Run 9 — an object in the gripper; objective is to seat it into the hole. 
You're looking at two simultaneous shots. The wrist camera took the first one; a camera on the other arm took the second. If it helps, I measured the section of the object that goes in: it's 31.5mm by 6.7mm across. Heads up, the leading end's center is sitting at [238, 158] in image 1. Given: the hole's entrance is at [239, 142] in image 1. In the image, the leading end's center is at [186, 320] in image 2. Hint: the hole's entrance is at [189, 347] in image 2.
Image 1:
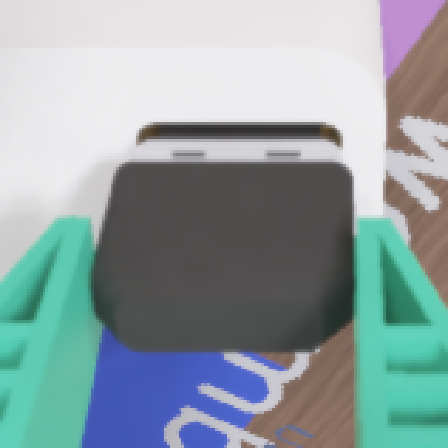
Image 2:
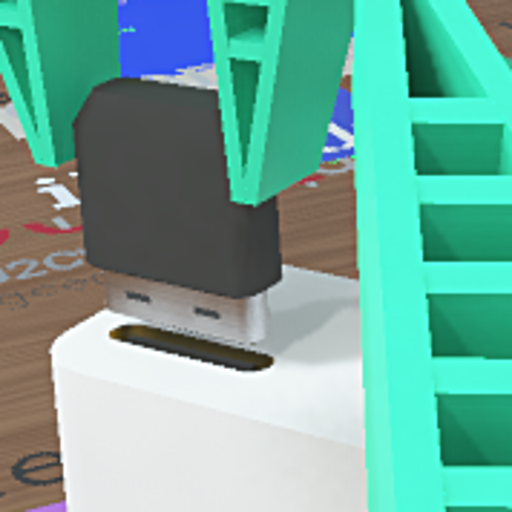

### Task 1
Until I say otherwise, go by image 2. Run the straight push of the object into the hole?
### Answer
Yes. It's lined up and straight, so slide it straight in.
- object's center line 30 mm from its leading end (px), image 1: [224, 283]
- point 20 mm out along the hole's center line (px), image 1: [231, 219]
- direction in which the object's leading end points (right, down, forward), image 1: [0.03, -0.64, 0.77]
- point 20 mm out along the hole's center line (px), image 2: [180, 232]
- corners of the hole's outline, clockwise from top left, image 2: [100, 336], [127, 320], [282, 358], [256, 375]
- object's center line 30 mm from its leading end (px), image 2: [172, 146]
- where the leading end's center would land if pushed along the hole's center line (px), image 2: [188, 347]
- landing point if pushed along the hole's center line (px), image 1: [240, 140]

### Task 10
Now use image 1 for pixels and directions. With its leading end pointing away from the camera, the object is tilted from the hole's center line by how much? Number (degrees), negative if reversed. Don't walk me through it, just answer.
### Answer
0.0
